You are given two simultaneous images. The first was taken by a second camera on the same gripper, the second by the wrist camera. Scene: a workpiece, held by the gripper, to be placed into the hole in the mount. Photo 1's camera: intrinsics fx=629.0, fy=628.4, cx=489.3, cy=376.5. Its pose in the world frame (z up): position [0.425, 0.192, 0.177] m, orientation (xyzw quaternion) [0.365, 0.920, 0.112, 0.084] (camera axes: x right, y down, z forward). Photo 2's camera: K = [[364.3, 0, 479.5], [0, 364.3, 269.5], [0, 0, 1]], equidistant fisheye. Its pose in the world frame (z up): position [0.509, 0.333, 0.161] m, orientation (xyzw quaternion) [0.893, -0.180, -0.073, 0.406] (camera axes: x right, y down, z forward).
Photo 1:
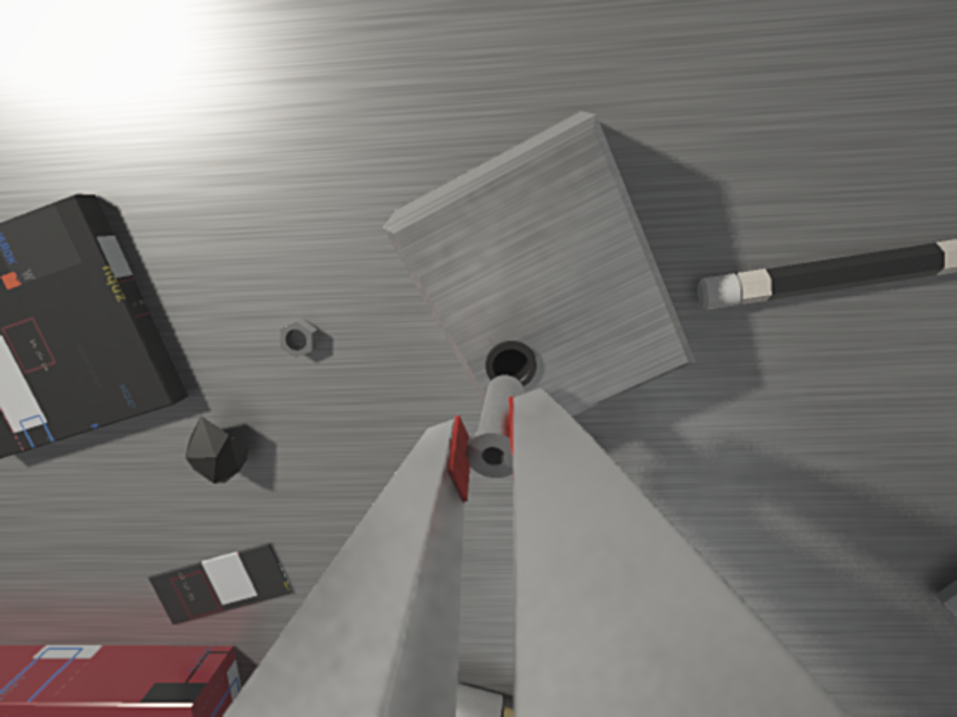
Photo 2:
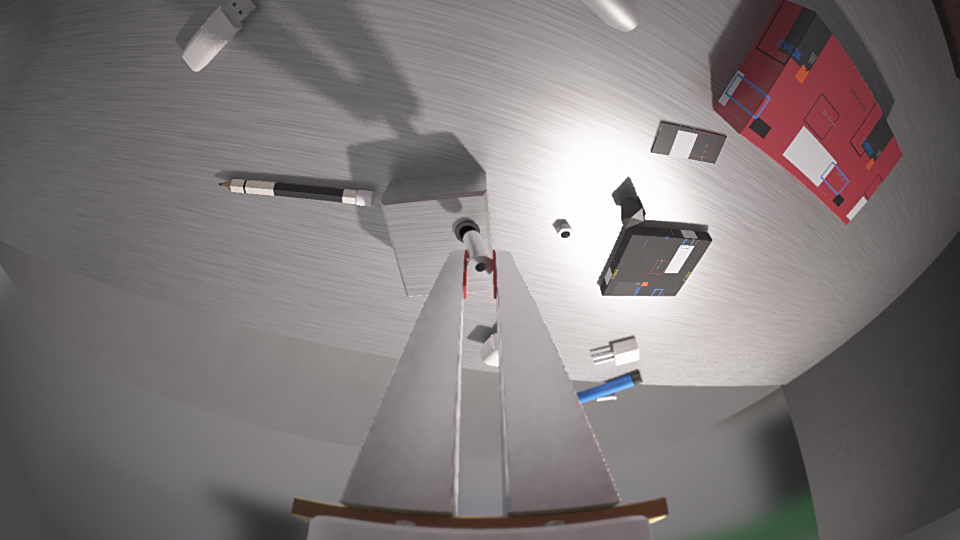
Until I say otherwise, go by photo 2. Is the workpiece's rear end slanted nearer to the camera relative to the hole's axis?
yes
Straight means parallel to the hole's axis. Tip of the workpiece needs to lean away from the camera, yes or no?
No
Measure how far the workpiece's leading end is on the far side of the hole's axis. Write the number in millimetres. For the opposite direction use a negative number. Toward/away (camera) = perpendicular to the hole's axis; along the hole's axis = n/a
-2.2
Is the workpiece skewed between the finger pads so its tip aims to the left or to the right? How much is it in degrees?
left, 10 degrees
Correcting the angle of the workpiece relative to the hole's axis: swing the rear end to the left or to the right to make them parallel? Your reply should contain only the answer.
left
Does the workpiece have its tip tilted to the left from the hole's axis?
yes
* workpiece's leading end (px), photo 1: [505, 391]
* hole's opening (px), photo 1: [511, 366]
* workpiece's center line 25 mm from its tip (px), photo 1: [493, 455]
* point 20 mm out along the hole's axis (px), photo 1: [514, 402]
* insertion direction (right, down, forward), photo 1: [-0.01, -0.42, 0.91]
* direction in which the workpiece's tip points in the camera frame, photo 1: [0.12, -0.52, 0.85]
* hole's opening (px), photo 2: [467, 233]
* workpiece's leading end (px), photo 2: [472, 238]
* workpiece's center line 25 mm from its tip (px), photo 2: [480, 267]
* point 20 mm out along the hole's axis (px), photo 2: [466, 256]
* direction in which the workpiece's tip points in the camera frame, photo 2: [-0.17, -0.57, 0.81]
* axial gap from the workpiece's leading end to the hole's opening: 8.2 mm
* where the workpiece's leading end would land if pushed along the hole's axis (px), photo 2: [472, 229]
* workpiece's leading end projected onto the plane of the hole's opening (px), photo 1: [504, 377]
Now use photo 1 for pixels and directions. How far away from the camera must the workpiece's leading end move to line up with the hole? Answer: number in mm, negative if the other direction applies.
-2.7
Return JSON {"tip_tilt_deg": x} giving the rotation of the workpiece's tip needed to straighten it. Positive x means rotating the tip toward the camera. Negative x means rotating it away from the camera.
{"tip_tilt_deg": -6}
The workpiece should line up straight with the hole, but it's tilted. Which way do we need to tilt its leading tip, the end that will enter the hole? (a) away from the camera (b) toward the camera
a
